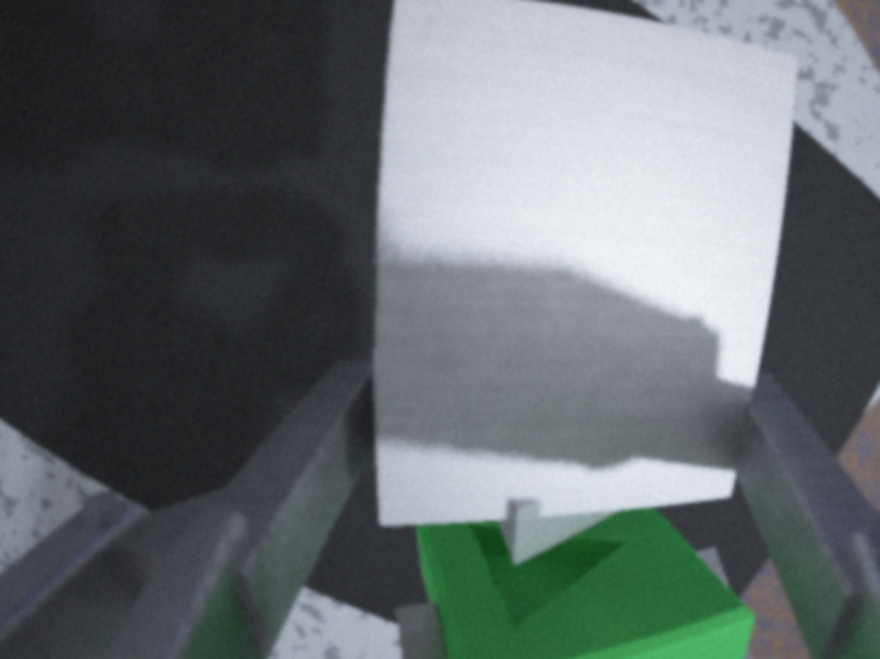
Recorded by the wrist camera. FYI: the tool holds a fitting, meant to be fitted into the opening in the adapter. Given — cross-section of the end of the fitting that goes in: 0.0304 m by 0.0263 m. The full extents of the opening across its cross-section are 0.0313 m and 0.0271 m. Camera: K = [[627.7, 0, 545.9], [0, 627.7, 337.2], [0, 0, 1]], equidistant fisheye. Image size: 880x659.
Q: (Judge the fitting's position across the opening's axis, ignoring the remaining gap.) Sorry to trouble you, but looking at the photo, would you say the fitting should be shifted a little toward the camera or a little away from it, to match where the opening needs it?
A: away
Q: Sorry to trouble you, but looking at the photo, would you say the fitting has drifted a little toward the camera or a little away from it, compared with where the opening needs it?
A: toward
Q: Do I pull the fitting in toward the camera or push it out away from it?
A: Push it out away from the camera, 3.4 mm.
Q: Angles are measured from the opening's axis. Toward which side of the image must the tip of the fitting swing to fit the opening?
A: Right
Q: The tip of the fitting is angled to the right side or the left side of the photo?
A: It is angled to the left side.
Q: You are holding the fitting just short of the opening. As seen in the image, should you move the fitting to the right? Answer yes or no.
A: No
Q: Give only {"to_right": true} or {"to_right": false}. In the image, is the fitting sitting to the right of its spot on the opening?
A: {"to_right": true}
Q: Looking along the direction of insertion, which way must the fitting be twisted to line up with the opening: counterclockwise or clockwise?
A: counterclockwise
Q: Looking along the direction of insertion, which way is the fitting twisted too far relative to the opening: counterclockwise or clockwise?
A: clockwise
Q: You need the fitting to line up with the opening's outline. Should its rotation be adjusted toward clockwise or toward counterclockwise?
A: It should be adjusted toward counterclockwise.
